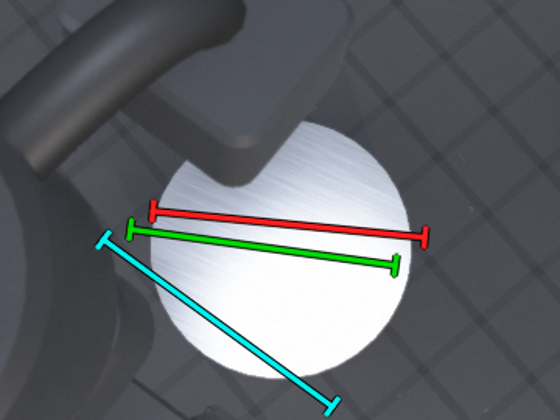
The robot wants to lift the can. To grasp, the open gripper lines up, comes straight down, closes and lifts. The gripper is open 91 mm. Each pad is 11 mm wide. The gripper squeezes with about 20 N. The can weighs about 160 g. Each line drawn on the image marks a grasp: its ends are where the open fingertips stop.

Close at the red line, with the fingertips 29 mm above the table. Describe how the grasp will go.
It's held firmly, and lifts cleanly.
